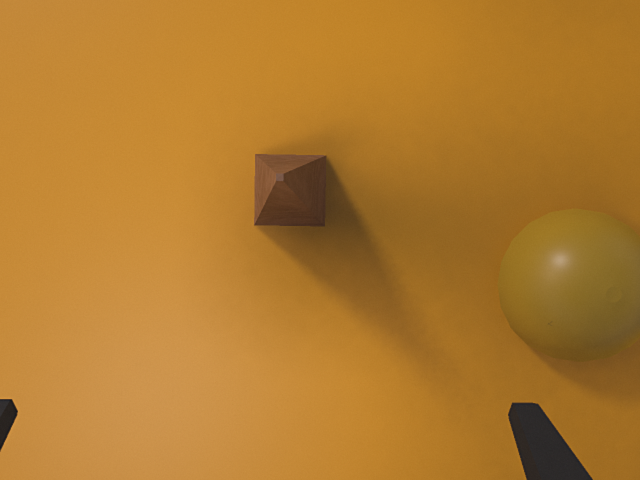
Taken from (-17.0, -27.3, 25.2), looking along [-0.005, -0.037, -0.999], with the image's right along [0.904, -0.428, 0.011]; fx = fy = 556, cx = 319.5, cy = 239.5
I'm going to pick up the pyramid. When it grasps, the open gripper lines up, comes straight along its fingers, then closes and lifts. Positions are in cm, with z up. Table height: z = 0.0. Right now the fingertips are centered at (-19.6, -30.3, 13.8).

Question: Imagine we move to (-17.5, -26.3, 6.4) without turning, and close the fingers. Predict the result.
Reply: The fingers miss it, and close on air.

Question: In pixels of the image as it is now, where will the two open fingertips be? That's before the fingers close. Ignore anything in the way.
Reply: (134, 197) and (439, 200)

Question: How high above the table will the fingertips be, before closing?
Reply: 6.4 cm
